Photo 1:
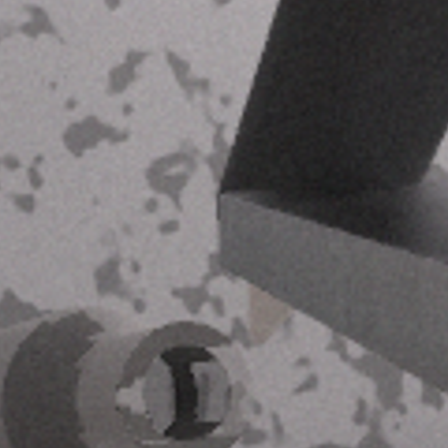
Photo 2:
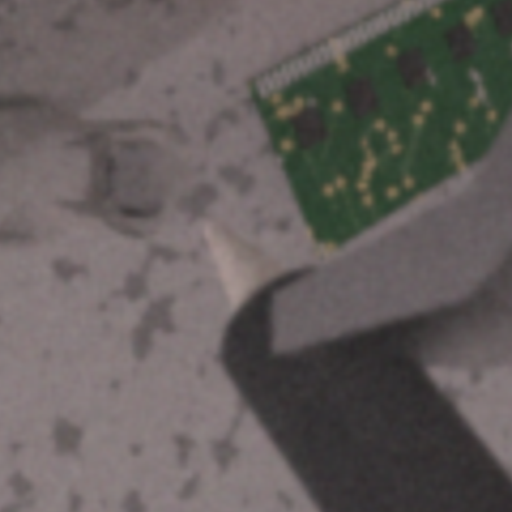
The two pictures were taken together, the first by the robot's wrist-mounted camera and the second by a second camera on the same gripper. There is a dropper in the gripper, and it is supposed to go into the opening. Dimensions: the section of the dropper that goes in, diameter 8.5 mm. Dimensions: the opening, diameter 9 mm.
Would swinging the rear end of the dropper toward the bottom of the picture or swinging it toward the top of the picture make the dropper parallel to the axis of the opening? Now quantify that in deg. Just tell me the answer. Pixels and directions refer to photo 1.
28.0 degrees down
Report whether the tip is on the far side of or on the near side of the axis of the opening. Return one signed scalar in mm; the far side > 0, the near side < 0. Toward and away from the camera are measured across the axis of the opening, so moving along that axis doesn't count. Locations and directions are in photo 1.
+1
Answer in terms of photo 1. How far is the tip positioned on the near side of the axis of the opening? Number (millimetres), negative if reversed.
-1
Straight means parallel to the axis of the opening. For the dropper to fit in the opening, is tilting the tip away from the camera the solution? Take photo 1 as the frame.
No
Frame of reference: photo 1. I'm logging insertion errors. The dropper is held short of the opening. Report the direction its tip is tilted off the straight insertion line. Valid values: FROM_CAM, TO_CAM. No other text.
FROM_CAM
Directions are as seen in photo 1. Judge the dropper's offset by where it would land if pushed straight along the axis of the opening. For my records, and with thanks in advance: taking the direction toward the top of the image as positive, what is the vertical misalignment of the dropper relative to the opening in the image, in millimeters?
+4 mm
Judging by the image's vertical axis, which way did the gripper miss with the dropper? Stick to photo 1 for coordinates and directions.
Up
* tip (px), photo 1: (257, 336)
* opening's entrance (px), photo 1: (187, 392)
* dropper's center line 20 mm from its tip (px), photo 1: (310, 201)
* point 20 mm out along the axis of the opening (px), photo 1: (255, 386)
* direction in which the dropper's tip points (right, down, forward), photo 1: [-0.18, 0.69, 0.70]
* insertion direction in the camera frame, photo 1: [-0.30, 0.27, 0.91]
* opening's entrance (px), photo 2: (142, 178)
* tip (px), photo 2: (211, 225)
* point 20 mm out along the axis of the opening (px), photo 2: (232, 186)
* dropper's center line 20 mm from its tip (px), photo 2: (301, 344)
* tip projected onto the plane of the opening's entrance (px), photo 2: (128, 214)
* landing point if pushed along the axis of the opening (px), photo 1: (193, 347)
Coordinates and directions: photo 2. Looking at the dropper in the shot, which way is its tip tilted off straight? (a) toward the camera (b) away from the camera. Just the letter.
a
